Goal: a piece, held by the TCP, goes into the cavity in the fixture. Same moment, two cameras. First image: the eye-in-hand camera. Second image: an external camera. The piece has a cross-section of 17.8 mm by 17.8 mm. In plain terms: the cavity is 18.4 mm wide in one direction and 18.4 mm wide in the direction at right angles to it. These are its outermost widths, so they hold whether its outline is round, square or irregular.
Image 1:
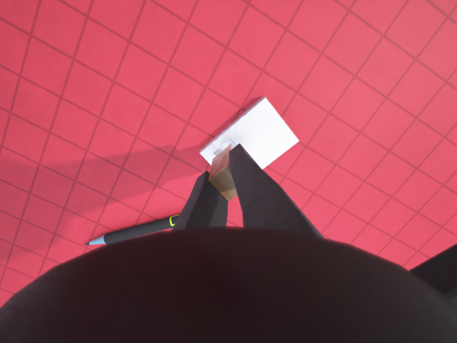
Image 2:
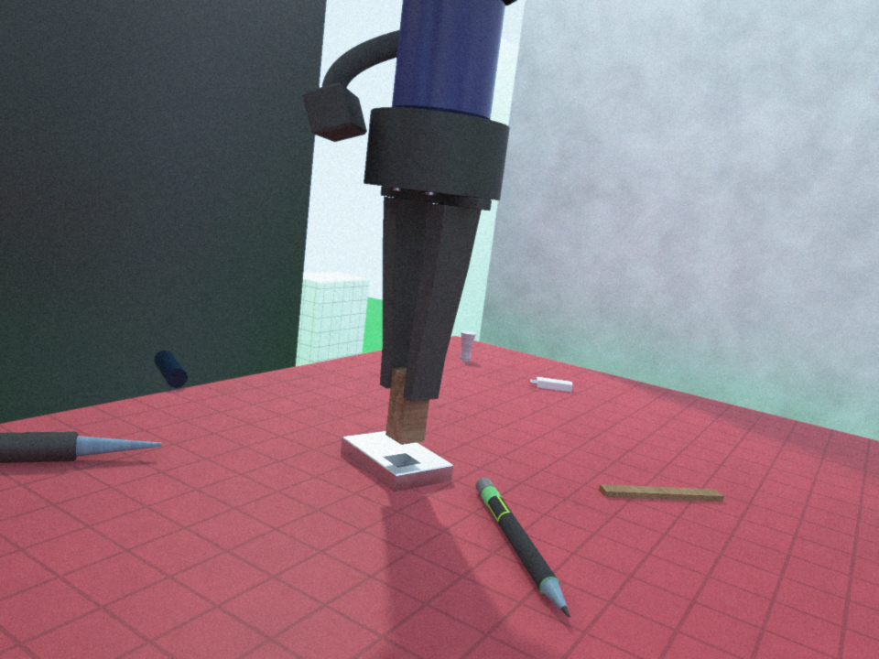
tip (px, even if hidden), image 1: [229, 159]
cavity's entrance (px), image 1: [229, 154]
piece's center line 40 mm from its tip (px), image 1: [229, 180]
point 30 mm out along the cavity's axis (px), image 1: [229, 166]
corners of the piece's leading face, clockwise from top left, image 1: [213, 158], [230, 144], [245, 161], [228, 174]
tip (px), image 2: [404, 438]
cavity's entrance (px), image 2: [401, 460]
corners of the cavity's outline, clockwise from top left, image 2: [381, 456], [405, 452], [422, 463], [397, 467]
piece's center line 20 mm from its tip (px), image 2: [408, 408]
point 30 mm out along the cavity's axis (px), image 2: [407, 414]
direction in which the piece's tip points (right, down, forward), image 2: [-0.12, 0.97, 0.19]
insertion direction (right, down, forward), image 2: [-0.12, 0.97, 0.19]
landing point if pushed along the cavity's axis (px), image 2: [402, 460]
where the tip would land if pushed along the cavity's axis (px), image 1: [229, 154]
